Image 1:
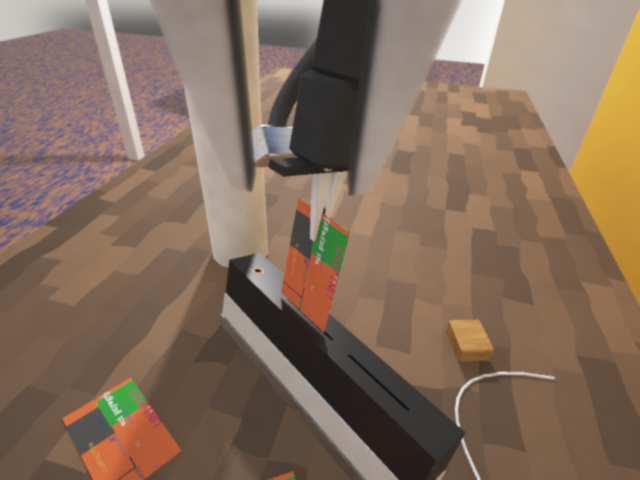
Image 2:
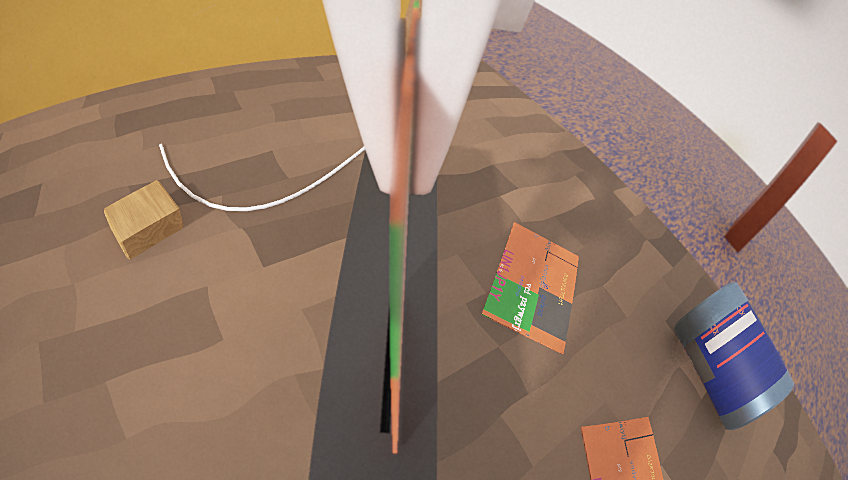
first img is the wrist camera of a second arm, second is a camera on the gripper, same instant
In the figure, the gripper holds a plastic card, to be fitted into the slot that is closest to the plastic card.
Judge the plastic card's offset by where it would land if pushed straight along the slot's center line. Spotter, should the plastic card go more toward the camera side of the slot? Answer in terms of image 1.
Yes
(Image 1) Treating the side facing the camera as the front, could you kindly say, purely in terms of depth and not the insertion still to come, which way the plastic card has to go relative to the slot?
Toward the front
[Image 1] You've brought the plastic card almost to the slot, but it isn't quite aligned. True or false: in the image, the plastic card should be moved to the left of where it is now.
False
